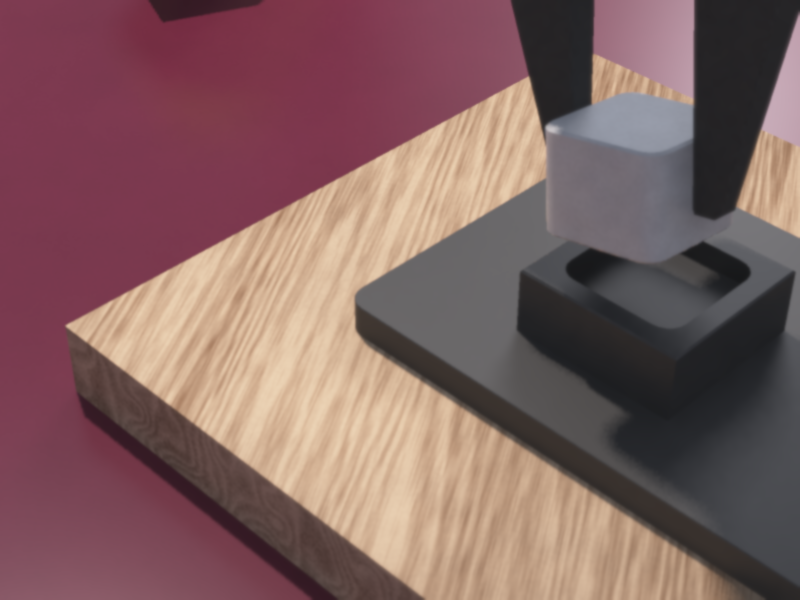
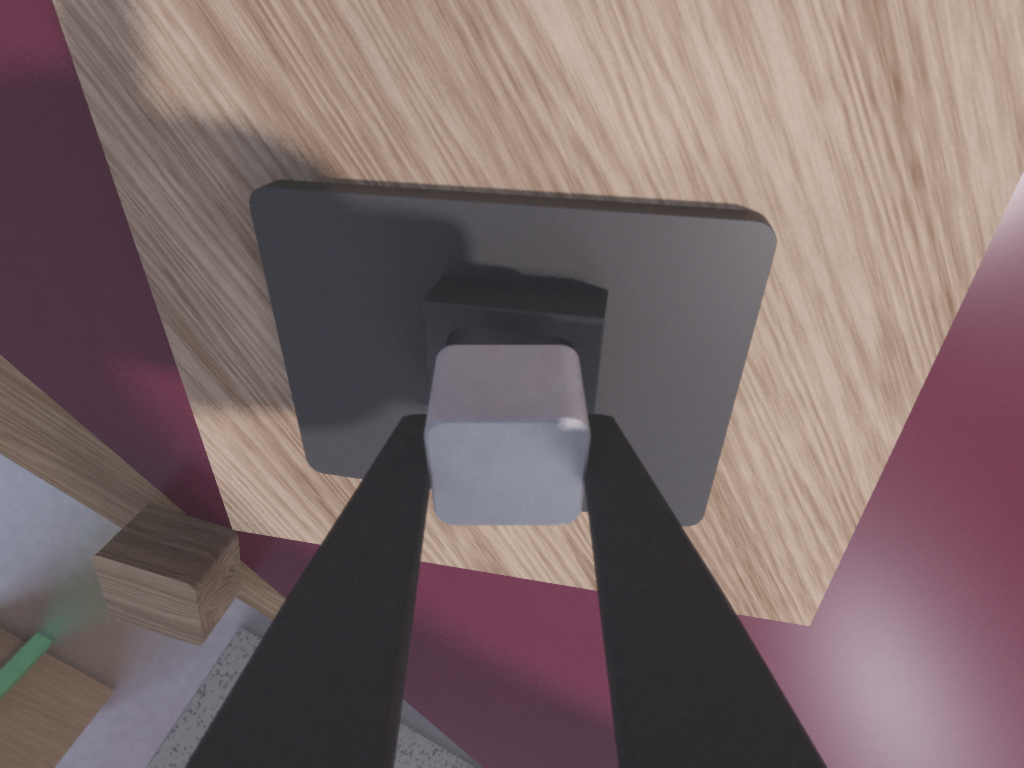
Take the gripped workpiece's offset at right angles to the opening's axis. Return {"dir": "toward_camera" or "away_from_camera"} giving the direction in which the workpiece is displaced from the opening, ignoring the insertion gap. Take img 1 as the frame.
{"dir": "toward_camera"}
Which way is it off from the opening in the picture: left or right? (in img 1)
Left
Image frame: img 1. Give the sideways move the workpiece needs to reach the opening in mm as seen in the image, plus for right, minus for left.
+4 mm
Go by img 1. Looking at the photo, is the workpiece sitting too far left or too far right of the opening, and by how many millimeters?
Too far left, 4 mm
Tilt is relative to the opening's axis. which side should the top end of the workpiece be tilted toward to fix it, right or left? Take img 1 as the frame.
right
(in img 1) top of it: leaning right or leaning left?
left
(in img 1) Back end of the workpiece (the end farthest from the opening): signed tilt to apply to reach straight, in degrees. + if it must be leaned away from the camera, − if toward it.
-12°
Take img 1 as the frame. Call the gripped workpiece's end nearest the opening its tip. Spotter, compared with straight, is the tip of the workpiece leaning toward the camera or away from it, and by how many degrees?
Toward the camera, 12°
